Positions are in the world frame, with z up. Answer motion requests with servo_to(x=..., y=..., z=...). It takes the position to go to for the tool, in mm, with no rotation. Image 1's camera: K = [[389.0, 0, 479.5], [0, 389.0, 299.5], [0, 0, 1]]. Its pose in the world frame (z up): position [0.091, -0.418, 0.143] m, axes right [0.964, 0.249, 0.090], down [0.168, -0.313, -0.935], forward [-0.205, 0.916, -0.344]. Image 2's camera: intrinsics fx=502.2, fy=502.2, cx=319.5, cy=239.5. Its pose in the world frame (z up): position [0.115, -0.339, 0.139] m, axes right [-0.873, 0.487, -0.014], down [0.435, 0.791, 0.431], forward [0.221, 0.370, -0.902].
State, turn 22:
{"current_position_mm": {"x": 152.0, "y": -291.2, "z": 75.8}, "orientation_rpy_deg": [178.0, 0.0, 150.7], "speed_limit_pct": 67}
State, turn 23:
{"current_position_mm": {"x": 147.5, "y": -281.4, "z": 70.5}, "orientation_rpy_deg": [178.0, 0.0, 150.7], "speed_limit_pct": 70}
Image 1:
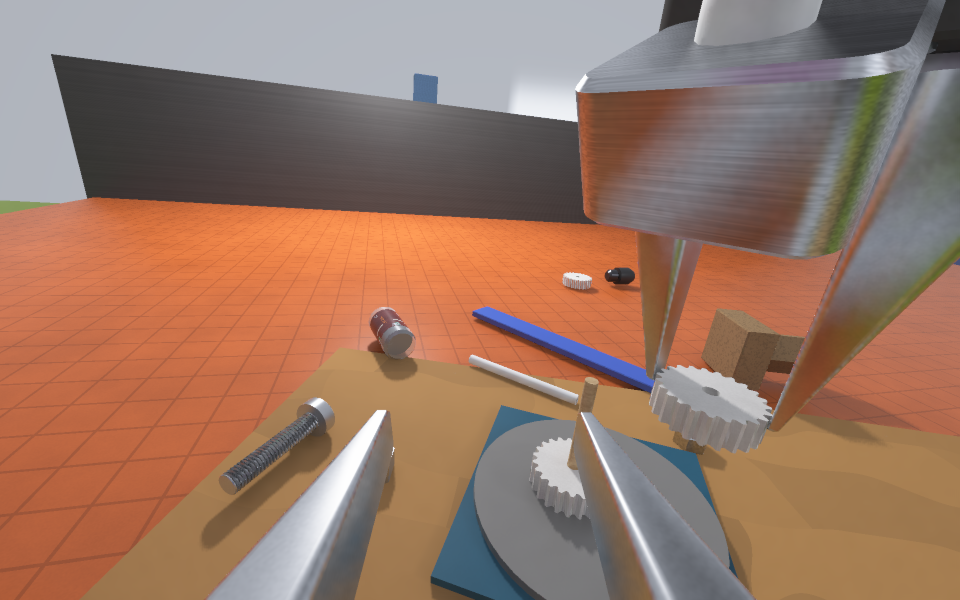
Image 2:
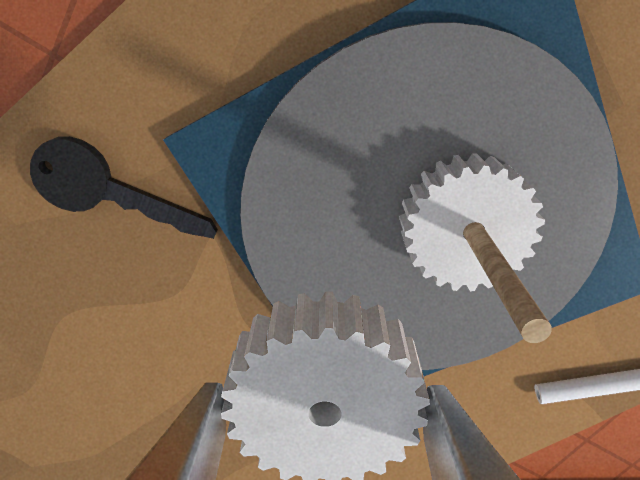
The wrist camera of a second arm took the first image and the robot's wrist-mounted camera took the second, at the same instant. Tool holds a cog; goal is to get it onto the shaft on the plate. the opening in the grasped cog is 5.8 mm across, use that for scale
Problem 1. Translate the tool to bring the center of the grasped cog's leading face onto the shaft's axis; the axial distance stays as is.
servo_to(x=108.6, y=-270.9, z=70.5)
